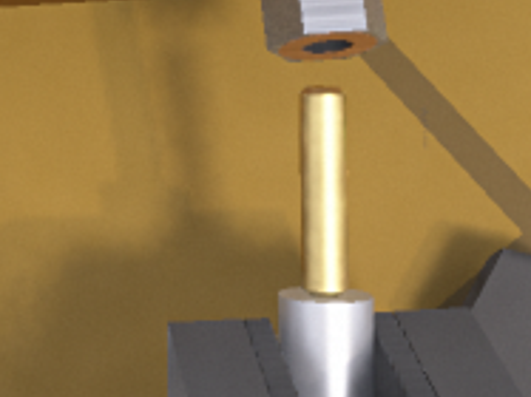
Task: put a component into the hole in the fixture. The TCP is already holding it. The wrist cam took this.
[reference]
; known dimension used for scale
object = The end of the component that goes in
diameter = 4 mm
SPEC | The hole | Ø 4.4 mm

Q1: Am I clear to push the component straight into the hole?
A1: Not yet. Swing the component's rear end 7° right and 17° closer to the camera, pivoting on its tip. Shift the component 0.9 mm right. Then push it straight in.

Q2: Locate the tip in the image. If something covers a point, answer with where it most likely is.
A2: (322, 86)

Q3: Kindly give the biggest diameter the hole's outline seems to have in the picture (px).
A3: 51

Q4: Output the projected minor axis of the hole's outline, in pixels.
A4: 13

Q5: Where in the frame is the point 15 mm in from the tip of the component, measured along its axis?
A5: (324, 259)

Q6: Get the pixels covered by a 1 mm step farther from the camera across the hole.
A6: 3.0

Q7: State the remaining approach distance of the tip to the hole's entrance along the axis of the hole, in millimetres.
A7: 3.5 mm

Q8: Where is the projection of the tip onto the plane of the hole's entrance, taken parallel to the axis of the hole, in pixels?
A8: (317, 48)

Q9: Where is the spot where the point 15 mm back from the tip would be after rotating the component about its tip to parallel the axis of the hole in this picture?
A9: (345, 259)
